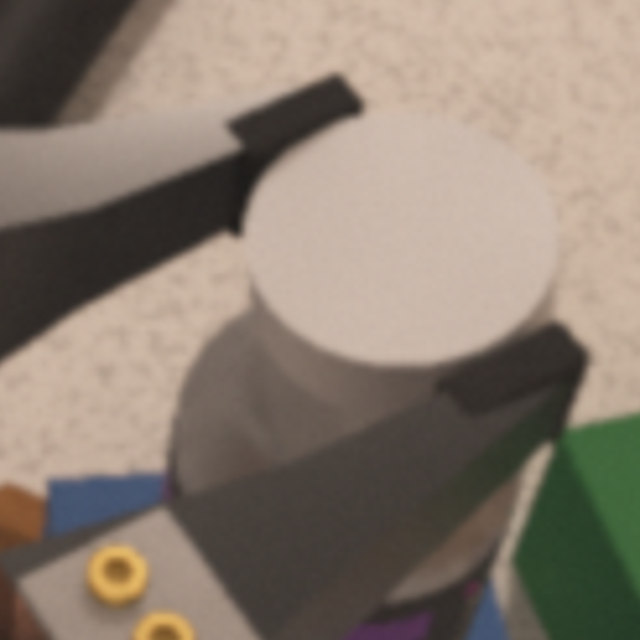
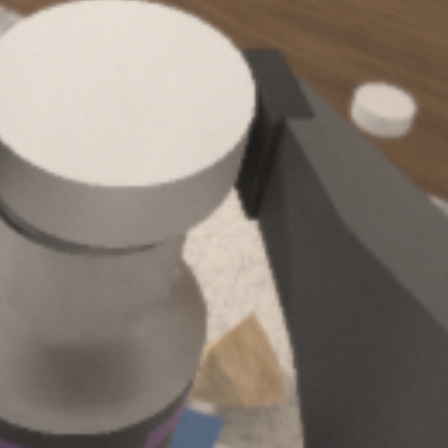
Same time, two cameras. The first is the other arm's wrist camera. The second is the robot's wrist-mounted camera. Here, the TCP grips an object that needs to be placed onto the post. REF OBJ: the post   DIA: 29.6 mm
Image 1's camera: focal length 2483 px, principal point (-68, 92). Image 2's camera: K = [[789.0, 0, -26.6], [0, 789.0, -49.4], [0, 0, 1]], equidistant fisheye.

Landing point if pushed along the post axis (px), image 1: (393, 321)
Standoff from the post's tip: 6 mm
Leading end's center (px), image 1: (401, 291)
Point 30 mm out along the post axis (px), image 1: (424, 149)
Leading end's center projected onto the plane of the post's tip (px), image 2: (106, 179)
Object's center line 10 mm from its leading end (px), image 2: (117, 90)
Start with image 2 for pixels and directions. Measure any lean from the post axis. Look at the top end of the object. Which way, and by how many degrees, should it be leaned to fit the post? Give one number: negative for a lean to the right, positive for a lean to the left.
-2°
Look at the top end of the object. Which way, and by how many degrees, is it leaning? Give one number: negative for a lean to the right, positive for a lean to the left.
+2°
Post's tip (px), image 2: (91, 179)
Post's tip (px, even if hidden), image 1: (382, 308)
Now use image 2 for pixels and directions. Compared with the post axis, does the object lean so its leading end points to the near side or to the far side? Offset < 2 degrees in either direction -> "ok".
Far side
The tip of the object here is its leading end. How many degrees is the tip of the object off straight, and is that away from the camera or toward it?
10°, away from the camera
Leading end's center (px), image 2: (112, 144)
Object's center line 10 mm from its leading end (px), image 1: (400, 242)
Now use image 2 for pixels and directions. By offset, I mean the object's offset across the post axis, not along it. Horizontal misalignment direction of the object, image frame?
right
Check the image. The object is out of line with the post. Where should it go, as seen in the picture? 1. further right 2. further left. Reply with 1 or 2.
2
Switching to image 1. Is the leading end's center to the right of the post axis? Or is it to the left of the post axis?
Right
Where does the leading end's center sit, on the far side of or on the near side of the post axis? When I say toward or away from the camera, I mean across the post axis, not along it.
Near side
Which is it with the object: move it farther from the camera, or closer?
Move it farther from the camera, 1 mm.
